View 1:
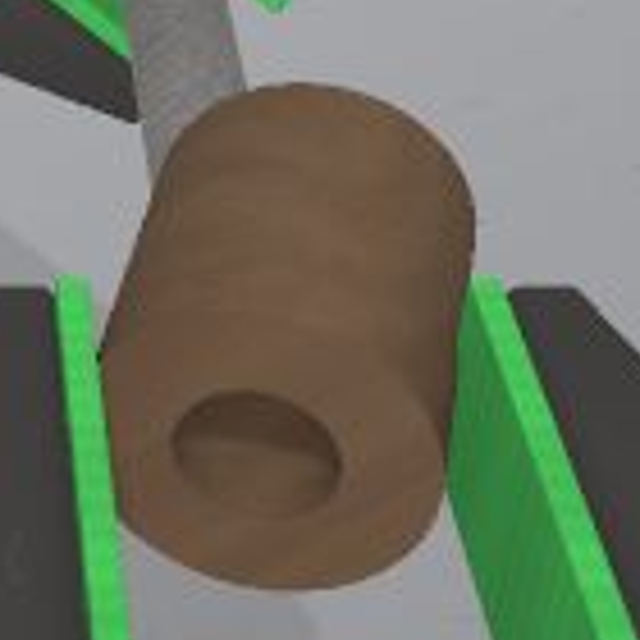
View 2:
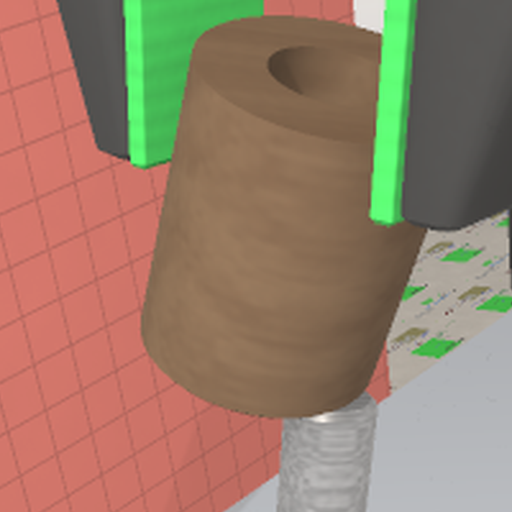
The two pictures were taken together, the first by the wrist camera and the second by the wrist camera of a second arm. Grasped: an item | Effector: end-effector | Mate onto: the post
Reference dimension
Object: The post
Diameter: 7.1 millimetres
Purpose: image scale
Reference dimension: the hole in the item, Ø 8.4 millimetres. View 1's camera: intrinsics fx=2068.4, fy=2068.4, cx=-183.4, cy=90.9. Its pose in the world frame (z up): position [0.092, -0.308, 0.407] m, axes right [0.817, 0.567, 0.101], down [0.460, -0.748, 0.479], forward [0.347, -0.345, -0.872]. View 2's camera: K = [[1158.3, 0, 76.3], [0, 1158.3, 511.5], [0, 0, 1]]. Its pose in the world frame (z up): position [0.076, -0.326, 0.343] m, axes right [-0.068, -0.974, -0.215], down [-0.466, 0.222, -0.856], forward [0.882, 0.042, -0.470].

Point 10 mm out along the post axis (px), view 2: [343, 270]
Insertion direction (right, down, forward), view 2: [0.02, 0.87, 0.49]
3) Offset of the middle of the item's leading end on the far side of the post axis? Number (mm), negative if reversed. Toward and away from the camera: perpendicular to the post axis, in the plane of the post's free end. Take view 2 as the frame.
0.2
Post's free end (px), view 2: [331, 396]
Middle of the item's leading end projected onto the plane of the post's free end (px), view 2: [253, 391]
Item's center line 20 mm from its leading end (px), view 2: [326, 94]
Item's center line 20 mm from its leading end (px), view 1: [259, 439]
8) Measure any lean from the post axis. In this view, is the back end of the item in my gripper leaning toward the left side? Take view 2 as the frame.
No
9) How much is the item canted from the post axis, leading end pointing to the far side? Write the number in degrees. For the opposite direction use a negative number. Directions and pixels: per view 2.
14
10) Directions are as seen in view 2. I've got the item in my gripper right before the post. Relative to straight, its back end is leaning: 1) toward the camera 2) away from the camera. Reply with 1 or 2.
1
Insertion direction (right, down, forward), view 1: [0.03, -0.60, 0.80]
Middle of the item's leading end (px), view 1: [313, 213]
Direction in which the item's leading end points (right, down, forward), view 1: [0.32, -0.52, 0.79]
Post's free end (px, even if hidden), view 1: [215, 216]
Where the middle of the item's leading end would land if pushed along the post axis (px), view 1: [302, 170]
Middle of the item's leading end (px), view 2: [256, 344]
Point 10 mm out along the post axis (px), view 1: [237, 331]
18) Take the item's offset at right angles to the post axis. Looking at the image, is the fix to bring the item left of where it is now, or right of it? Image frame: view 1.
The fix is to bring it left.
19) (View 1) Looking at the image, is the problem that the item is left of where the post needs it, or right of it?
It's right of it.
